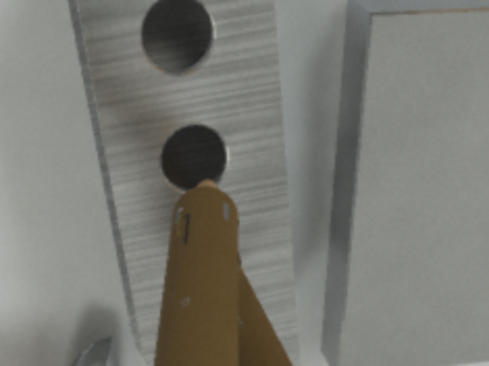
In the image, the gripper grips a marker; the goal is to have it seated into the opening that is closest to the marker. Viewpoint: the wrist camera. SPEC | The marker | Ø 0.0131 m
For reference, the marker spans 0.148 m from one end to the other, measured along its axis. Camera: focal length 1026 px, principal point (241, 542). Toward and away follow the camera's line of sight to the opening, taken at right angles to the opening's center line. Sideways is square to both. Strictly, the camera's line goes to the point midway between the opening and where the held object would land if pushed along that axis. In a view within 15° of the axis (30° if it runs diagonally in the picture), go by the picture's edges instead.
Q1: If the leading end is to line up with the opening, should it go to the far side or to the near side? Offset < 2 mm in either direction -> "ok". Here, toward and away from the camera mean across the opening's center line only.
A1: Near side
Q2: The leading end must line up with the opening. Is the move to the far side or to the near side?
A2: Near side
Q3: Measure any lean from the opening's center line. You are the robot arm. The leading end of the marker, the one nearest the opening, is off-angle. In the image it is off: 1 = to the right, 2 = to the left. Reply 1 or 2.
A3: 1
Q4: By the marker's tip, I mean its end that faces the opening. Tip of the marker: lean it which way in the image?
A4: Left
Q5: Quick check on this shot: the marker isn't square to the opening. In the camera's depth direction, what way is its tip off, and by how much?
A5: Away from the camera, 6.3°
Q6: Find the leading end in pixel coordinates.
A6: (208, 179)
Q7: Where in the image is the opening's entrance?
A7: (194, 160)
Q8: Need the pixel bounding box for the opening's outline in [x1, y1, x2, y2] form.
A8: [161, 125, 227, 193]
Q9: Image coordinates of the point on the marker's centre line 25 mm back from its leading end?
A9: (205, 228)
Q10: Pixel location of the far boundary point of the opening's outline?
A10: (210, 188)
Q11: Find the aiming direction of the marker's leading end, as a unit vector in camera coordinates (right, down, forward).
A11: [0.00, -0.65, 0.76]
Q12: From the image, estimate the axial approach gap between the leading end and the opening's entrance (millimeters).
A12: 2.4
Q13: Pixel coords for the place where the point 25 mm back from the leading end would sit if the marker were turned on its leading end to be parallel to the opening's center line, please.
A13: (234, 227)
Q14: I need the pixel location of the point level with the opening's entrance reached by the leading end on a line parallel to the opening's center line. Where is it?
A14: (206, 175)
